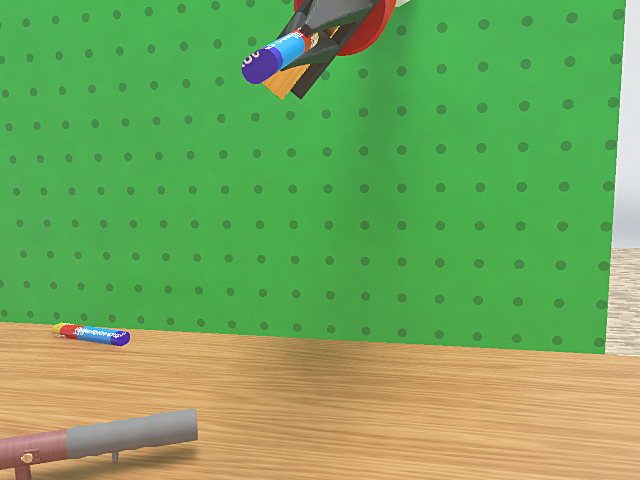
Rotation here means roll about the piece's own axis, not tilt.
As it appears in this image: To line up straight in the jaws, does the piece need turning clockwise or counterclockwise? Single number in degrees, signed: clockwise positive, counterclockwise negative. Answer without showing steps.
-17

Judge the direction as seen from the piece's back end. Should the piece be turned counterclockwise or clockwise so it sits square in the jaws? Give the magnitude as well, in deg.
17 degrees clockwise

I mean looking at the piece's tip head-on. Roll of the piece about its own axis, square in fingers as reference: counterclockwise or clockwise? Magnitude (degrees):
17 degrees clockwise

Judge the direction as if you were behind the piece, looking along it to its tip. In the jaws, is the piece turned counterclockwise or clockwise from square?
Counterclockwise
